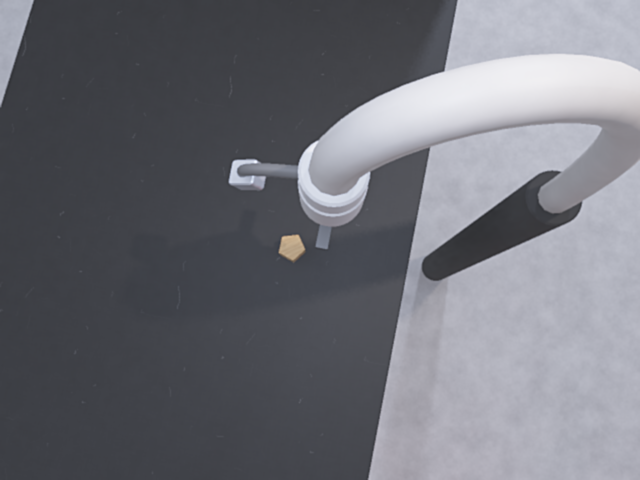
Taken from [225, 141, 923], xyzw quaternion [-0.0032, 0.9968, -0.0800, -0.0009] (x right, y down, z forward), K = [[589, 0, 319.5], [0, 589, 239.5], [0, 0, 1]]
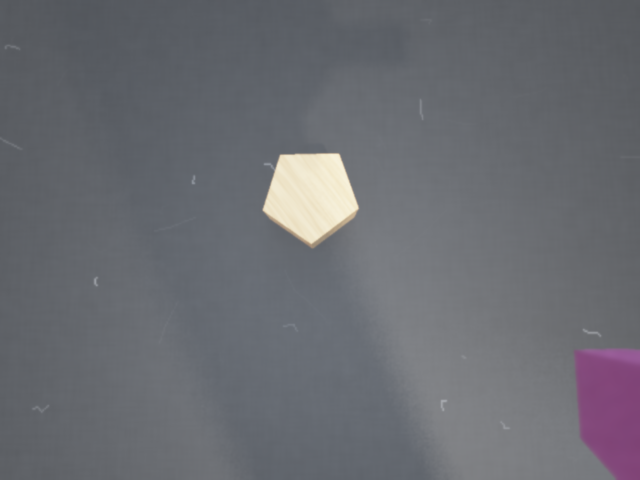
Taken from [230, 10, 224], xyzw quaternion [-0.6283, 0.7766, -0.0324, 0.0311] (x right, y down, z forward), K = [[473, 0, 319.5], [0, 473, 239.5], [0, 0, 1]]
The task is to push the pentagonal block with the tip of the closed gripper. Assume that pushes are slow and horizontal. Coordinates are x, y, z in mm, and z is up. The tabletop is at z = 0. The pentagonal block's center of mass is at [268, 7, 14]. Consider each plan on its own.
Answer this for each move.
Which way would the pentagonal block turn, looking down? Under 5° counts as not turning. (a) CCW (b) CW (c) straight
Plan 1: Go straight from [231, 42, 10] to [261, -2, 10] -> a
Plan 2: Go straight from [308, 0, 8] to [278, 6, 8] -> c
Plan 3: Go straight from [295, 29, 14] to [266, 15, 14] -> a
